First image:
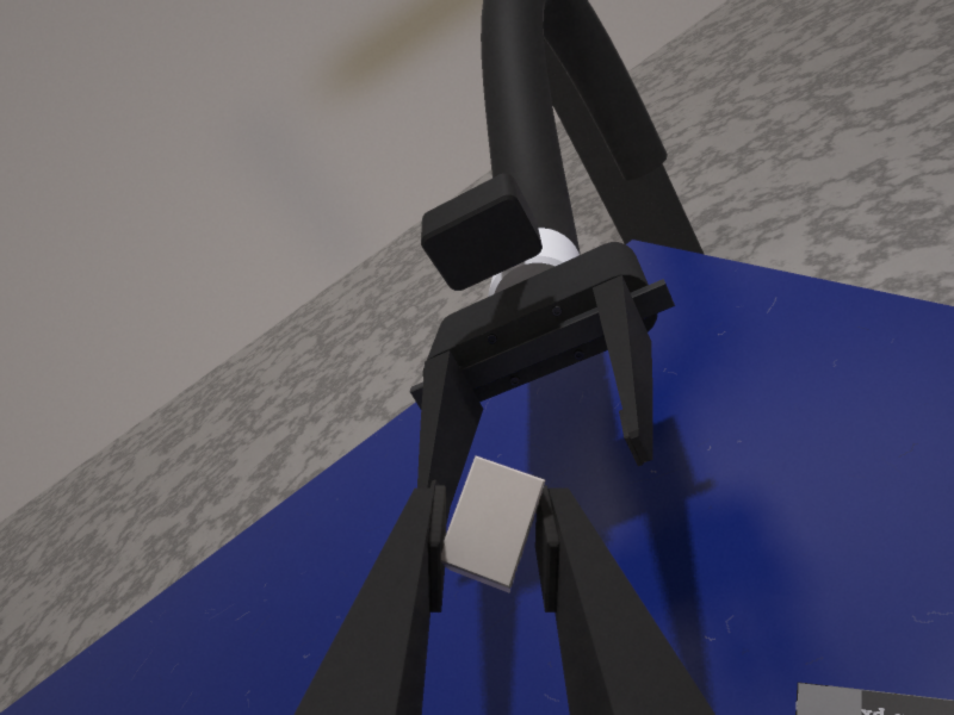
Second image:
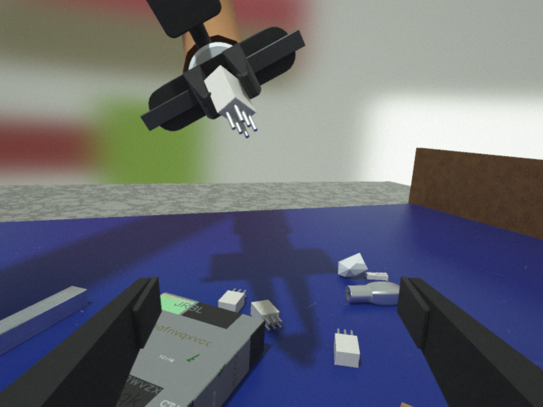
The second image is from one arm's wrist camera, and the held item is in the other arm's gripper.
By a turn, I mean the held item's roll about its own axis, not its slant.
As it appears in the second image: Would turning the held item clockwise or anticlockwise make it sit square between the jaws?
clockwise
